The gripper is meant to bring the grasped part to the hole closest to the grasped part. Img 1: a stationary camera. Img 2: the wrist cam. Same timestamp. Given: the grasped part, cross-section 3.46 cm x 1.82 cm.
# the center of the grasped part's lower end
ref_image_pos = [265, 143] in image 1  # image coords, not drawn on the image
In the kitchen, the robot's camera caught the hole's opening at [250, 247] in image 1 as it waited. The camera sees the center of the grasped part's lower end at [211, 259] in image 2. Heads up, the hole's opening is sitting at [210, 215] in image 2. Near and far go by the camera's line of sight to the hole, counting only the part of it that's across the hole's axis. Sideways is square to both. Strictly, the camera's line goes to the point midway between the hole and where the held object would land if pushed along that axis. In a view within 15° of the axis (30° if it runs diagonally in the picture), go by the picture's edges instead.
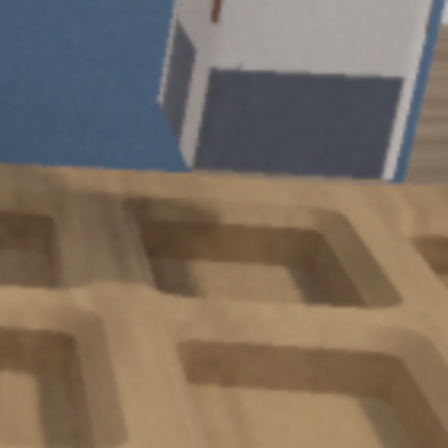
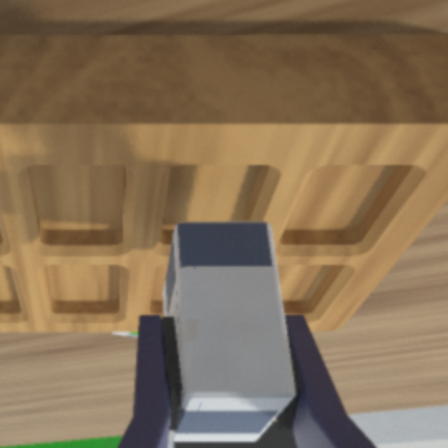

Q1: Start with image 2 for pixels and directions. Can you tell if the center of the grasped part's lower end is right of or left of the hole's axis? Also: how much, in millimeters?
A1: Left, 0.6 mm
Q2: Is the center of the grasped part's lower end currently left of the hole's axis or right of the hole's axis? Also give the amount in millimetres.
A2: Left, 0.6 mm
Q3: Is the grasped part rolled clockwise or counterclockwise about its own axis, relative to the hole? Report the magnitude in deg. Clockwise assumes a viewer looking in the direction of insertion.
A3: 0°
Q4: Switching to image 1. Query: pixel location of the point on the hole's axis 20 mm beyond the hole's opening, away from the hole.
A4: [290, 42]
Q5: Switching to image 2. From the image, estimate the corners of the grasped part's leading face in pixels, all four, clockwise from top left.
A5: [179, 221], [268, 220], [238, 291], [165, 291]
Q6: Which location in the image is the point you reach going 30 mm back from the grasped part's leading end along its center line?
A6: [225, 405]
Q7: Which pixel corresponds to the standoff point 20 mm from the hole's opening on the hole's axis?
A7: [218, 302]
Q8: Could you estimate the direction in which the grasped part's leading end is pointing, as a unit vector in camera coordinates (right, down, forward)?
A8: [0.00, -0.85, 0.52]
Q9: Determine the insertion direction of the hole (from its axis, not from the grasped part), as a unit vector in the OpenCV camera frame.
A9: [0.00, -0.86, 0.52]
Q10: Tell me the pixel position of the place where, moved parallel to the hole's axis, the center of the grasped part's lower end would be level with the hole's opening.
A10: [207, 215]
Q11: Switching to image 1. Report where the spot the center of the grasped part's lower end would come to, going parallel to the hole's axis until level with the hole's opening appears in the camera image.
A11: [245, 247]
